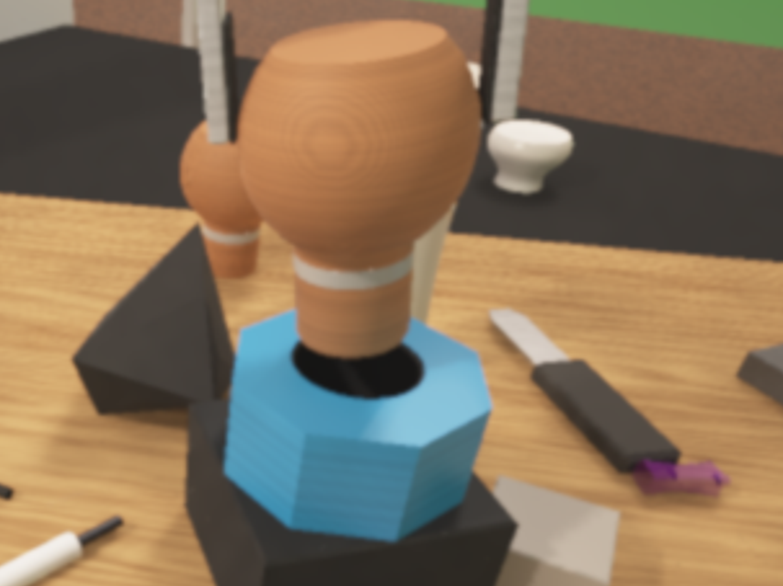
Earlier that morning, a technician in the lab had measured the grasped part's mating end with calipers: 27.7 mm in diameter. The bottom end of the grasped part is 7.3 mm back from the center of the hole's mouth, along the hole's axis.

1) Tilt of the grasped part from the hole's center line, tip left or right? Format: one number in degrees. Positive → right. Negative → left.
8
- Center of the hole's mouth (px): (357, 361)
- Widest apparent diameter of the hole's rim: 128 px
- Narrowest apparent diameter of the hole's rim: 65 px
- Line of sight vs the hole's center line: 59 degrees
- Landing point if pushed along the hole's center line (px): (347, 354)
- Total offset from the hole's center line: 3.8 mm
